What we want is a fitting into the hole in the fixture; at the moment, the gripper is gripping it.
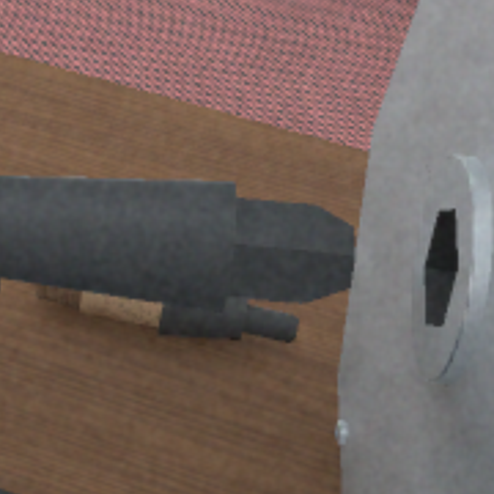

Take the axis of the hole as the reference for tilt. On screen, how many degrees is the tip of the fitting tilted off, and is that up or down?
2°, up
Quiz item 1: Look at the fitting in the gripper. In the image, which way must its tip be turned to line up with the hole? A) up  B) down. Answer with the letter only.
B
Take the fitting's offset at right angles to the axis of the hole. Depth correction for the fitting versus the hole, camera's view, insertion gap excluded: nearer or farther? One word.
nearer
